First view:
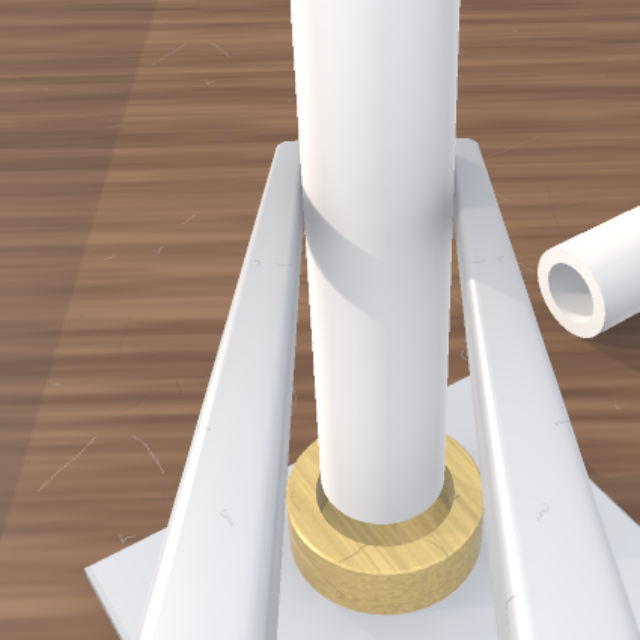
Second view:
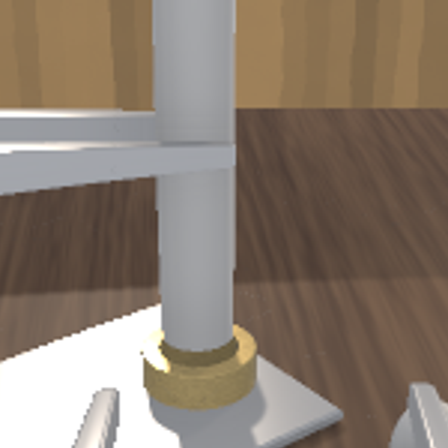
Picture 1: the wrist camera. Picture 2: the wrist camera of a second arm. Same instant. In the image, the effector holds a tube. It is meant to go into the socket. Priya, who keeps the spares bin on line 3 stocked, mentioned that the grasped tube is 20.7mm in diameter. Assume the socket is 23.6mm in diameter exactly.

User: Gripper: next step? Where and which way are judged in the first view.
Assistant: It's lined up and straight, so guide it straight in.
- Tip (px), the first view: (382, 474)
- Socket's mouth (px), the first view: (385, 489)
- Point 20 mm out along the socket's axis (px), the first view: (384, 406)
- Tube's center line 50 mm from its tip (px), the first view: (378, 238)
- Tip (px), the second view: (197, 333)
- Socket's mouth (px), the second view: (198, 345)
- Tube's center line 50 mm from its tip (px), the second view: (195, 169)
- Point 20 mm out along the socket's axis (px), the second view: (197, 284)
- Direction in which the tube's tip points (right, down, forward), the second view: [-0.02, 0.81, 0.59]
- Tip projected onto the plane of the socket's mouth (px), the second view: (198, 345)
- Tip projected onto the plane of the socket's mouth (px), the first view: (382, 489)
